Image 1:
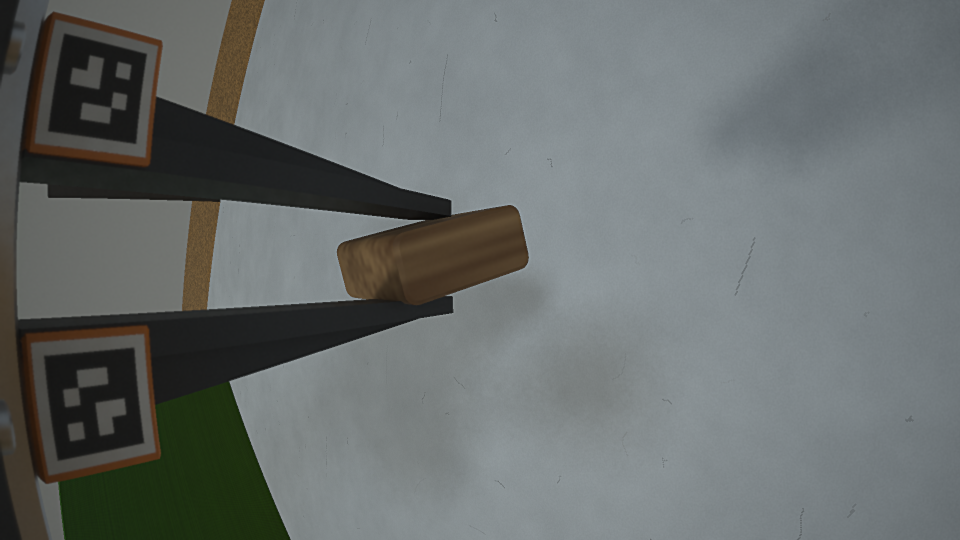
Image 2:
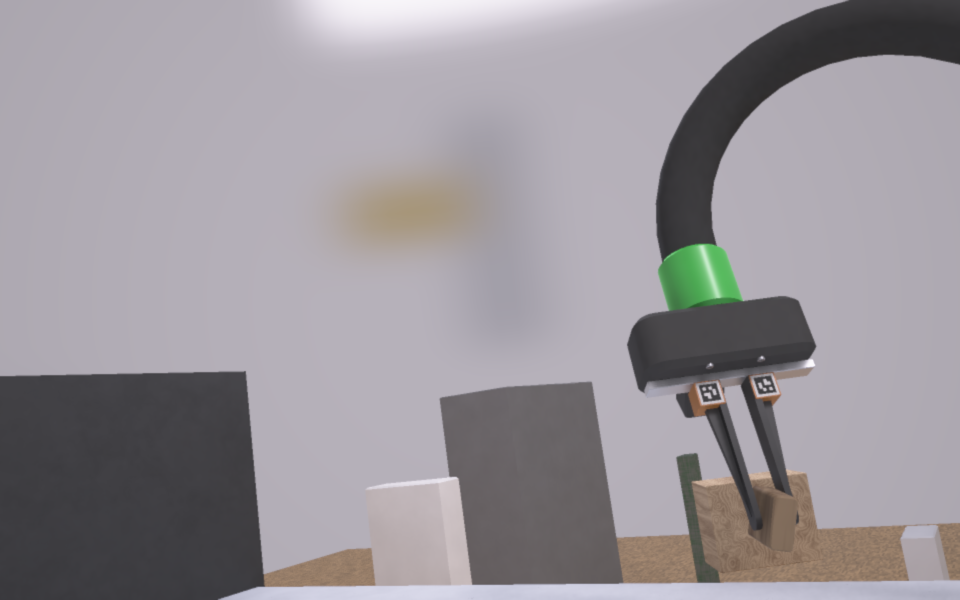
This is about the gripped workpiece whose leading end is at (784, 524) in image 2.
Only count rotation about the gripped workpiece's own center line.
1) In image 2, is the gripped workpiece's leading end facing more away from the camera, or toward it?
toward
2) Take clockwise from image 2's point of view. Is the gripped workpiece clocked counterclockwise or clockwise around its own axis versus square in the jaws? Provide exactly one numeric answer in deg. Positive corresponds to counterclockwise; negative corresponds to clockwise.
-14.8
